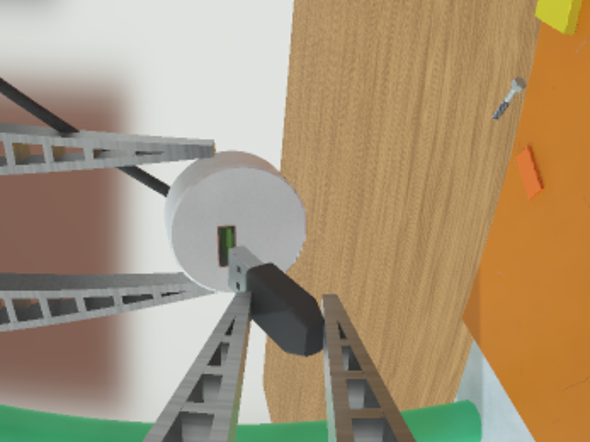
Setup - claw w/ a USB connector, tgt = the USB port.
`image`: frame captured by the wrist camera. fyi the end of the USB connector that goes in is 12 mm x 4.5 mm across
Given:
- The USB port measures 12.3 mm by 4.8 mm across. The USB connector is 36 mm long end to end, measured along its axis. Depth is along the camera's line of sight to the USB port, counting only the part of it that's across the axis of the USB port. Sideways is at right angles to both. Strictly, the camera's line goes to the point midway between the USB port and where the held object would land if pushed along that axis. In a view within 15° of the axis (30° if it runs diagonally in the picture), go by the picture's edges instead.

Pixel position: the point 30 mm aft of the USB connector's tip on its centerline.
[299, 324]

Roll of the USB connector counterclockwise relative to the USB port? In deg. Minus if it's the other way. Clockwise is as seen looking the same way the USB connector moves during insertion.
-1

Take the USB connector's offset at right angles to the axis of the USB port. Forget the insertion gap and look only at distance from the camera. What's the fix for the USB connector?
Move it toward the camera.

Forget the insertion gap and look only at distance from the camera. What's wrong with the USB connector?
Too far from the camera.

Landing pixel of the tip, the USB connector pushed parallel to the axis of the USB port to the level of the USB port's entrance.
[228, 251]

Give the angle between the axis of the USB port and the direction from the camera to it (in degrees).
25 degrees

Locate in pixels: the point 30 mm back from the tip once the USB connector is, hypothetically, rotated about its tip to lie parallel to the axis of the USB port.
[262, 321]

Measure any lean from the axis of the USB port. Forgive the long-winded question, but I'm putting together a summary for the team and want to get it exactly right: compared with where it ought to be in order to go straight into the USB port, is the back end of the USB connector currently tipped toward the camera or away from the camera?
Away

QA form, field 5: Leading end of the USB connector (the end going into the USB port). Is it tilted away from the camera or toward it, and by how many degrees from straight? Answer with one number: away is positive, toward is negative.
-12°

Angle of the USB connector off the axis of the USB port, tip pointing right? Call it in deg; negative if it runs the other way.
-14

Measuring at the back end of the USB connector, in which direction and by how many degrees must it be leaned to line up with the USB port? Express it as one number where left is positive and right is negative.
+14°

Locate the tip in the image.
[235, 265]

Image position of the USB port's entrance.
[227, 246]
